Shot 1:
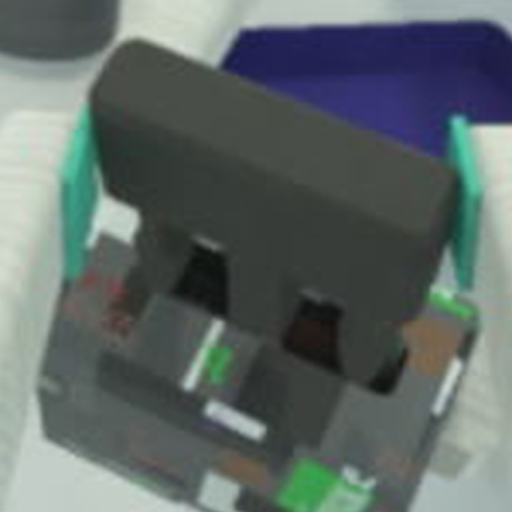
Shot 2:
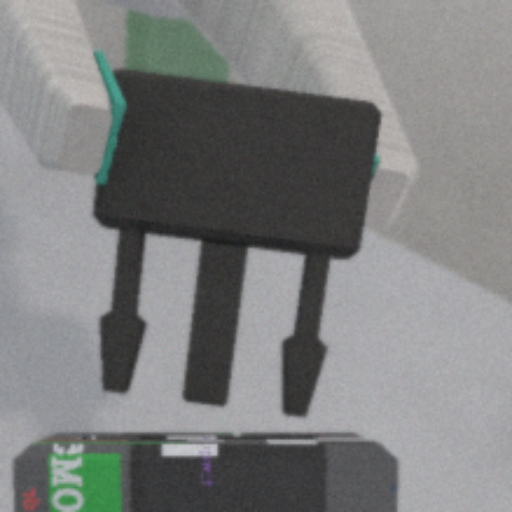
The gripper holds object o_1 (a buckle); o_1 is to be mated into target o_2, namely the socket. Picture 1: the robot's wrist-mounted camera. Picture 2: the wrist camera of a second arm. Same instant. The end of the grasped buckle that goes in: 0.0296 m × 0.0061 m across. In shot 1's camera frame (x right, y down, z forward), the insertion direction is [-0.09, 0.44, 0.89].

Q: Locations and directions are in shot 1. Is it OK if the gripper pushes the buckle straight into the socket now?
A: No. Tilt the buckle's tail end 7° right and 4° to the near side, pivoting on its leading end. Shift the buckle 1.2 mm right and 2.1 mm to the far side. Then push it straight in.
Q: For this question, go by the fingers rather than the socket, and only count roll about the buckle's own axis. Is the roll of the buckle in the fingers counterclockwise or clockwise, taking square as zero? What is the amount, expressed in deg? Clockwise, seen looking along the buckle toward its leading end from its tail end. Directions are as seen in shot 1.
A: Clockwise, 24°
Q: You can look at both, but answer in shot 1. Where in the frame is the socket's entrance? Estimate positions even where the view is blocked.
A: (277, 311)
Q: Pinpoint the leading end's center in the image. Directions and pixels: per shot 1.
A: (265, 312)
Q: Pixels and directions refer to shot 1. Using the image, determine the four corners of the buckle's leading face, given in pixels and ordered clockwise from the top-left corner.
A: (170, 241), (389, 339), (367, 387), (145, 285)
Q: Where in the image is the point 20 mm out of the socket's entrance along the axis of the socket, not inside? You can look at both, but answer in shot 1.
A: (299, 250)
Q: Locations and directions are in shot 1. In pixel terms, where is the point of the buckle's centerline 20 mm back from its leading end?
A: (268, 228)
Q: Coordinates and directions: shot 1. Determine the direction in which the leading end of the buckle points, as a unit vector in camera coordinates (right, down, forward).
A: [0.00, 0.53, 0.85]
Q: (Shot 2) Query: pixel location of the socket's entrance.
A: (197, 438)
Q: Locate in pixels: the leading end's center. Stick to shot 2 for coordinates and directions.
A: (205, 402)
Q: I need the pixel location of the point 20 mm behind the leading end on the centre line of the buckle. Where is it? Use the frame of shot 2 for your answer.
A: (225, 245)
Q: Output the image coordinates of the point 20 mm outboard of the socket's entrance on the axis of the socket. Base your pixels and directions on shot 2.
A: (197, 279)
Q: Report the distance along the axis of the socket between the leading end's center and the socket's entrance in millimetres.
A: 4.5 mm
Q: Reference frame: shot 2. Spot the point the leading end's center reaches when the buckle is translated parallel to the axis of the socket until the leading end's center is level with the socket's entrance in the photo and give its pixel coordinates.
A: (205, 437)
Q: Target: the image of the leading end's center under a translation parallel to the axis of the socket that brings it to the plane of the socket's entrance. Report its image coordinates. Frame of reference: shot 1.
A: (261, 324)
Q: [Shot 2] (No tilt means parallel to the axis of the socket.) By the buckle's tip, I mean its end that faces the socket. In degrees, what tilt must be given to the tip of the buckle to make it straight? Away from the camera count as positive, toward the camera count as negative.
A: -3°
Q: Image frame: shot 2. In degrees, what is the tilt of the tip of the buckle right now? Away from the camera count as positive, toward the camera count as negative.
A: +3°
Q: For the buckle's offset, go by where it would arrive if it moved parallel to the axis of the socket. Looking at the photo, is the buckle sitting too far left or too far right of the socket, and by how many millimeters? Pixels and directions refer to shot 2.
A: Too far right, 1.0 mm
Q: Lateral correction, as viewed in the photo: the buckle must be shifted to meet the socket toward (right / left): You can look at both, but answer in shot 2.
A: Left
